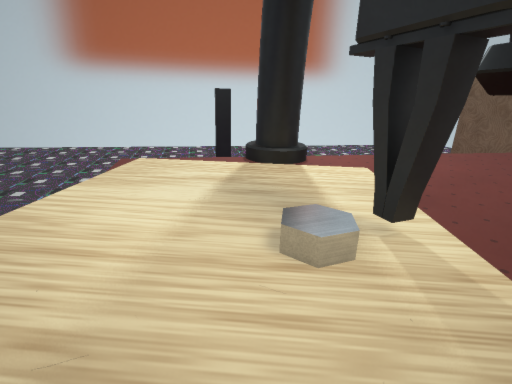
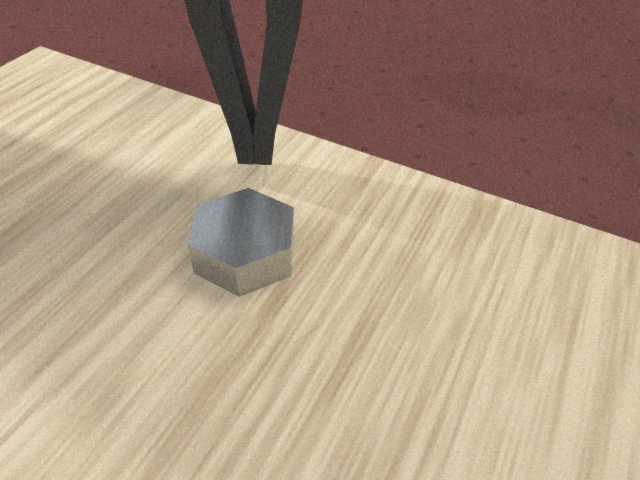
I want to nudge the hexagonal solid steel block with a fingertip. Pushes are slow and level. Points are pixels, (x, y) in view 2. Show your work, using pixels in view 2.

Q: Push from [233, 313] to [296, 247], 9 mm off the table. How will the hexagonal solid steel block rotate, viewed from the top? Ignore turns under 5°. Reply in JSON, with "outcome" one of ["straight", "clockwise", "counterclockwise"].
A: Center of mass: [244, 239]
Looking along the push, its line passes 21 mm right of the center of mass.
Pushing on the right turns it counterclockwise.
Answer: {"outcome": "counterclockwise"}
